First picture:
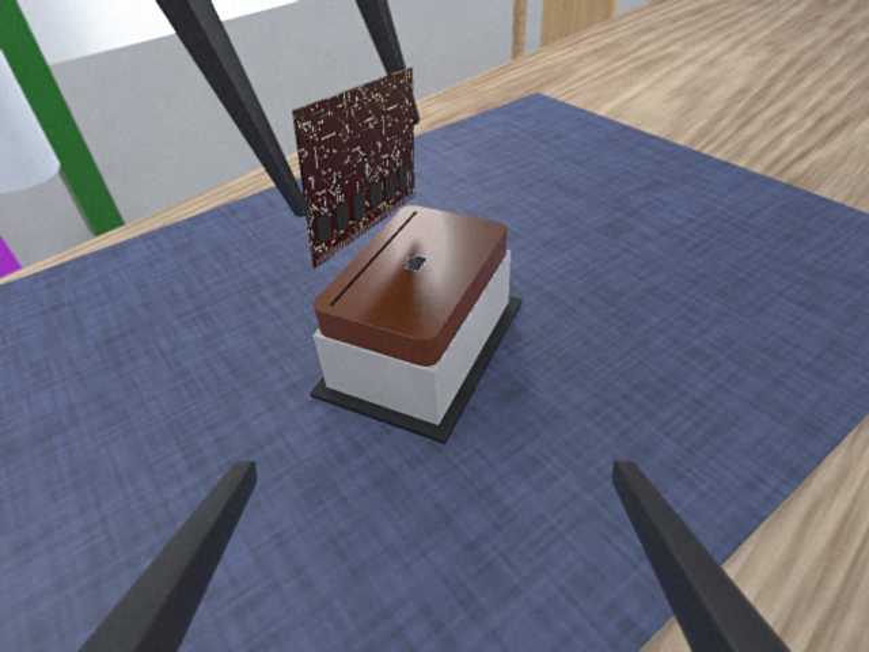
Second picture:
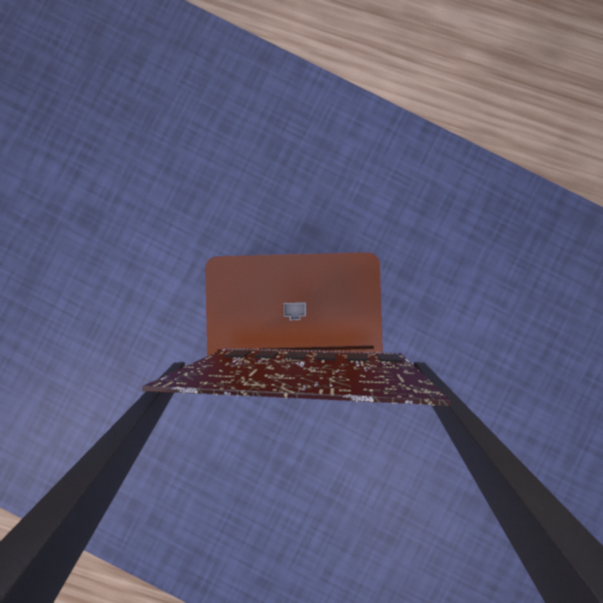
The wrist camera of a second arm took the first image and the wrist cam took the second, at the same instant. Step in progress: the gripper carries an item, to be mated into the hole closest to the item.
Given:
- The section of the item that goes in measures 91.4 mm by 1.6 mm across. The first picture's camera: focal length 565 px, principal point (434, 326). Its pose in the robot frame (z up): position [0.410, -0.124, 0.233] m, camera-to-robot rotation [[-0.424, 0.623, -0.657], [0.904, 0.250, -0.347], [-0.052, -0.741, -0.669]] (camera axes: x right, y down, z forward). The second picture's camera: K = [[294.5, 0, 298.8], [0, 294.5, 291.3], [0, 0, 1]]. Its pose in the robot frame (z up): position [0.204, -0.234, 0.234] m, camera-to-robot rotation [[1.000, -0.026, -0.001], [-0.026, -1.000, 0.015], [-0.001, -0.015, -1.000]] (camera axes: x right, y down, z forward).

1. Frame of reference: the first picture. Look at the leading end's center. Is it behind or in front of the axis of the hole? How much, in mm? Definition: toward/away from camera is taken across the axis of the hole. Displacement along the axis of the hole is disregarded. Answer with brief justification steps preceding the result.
Leading end at (369, 228), hole at (377, 253)
Gap along the axis ≈ 20.4 mm
Pushed straight in, it lands at (374, 262)
Its miss has a component of 7.7 px toward the viewer
Scale that way ≈ 1.09 px/mm
Offset = 7.7 / 1.09 = 7.1 mm
Final answer: 7.1 mm in front
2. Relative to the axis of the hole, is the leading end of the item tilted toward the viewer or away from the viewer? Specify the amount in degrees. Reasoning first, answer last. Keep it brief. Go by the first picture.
If it were straight, the item would be seen about 58° from end-on
It's seen about 65° from end-on
Its tail end leans 65 - 58 = 7° away from the viewer, so its leading end points toward the viewer
Final answer: 7° toward
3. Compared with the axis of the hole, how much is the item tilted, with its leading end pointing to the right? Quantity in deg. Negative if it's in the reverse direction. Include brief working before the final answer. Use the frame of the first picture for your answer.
Leading end at (369, 228)
50 mm back along its center line: (363, 126)
If it were straight, that would be at (355, 131)
The difference has a component of 8.6 px to the right
At about 2.26 px/mm, that's 8.6 / 2.26 = 3.8 mm
Its tail end leans asin(3.8 / 50) = 4° that way, so its leading end points to the left
Final answer: -4
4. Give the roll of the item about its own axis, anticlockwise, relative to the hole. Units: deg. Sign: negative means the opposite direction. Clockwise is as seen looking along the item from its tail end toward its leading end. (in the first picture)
-1
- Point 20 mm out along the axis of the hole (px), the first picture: (373, 221)
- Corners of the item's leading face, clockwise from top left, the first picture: (316, 266), (410, 198), (412, 198), (318, 266)
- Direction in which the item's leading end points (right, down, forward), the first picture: [-0.01, 0.82, 0.57]
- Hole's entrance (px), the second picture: (295, 349)
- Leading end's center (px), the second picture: (308, 351)
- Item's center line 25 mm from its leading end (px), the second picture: (302, 362)
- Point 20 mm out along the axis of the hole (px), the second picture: (295, 356)
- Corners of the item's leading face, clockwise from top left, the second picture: (228, 348), (395, 352), (395, 355), (228, 351)
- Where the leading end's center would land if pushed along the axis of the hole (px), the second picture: (307, 345)
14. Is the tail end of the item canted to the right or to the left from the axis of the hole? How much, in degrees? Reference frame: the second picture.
8° left
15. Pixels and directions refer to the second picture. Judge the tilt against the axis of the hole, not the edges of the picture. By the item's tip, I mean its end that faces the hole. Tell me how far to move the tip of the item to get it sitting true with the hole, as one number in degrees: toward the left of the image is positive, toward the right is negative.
8°
